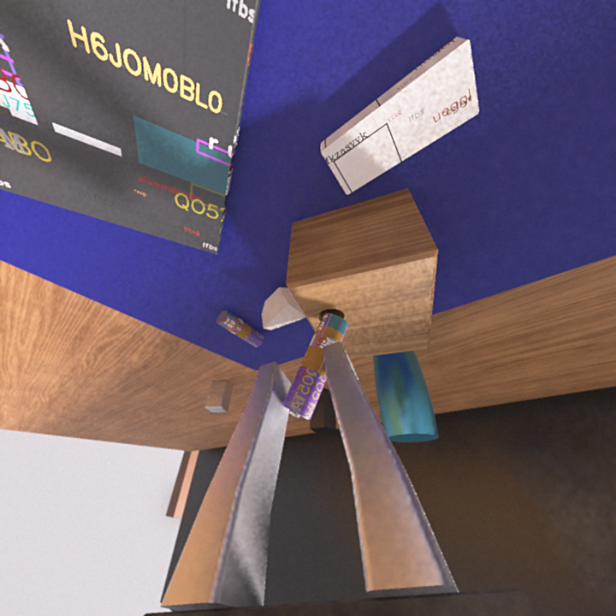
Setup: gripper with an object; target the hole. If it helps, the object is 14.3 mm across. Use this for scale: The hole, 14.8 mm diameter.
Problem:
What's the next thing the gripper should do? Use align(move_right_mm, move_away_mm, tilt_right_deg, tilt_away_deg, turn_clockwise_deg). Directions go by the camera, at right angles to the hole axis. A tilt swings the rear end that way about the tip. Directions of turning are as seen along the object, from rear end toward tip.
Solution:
align(-2.4, 1.1, 25, -10, 0)
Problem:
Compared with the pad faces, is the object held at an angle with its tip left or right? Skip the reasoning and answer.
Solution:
right
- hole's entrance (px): (331, 316)
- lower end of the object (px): (335, 319)
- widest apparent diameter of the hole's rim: 27 px
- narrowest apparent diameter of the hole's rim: 15 px
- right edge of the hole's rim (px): (344, 315)
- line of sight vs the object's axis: 68.1 degrees
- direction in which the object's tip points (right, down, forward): [0.42, -0.82, 0.39]
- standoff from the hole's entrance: 3.1 mm
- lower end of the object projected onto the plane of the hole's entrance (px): (335, 315)
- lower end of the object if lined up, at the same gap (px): (331, 321)
